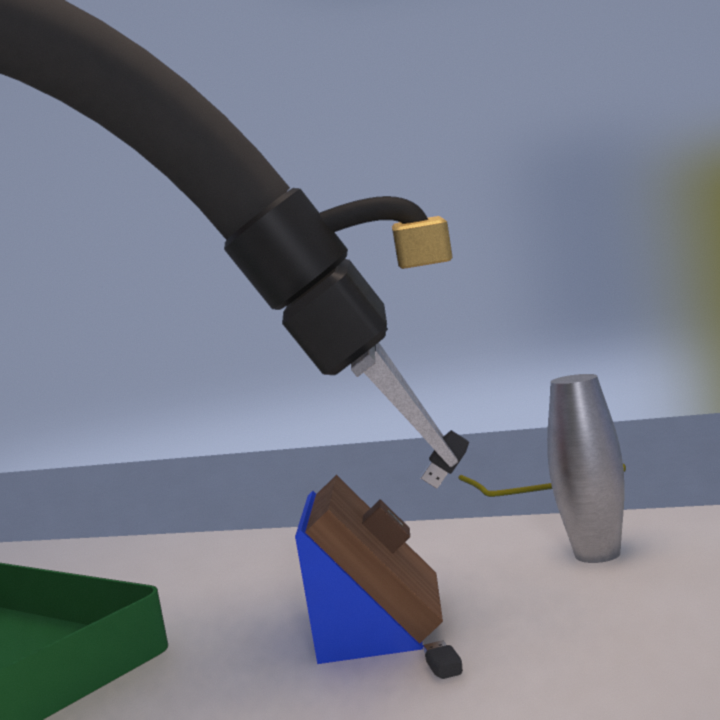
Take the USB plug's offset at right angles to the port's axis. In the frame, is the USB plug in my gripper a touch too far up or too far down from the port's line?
up
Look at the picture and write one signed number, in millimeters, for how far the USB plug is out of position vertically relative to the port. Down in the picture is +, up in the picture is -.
-1.3 mm
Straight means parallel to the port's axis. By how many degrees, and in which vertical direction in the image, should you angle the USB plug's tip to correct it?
12° up
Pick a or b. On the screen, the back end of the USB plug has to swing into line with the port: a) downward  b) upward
a
